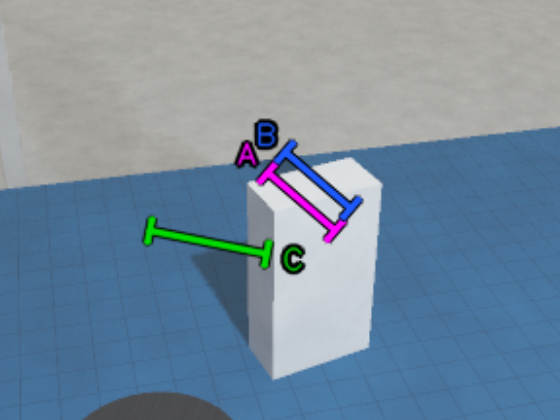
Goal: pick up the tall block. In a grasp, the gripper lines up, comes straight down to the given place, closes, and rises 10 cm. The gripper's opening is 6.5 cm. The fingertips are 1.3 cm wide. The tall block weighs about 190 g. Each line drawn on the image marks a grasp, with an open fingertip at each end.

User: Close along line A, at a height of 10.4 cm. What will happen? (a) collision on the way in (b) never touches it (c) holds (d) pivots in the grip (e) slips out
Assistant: c
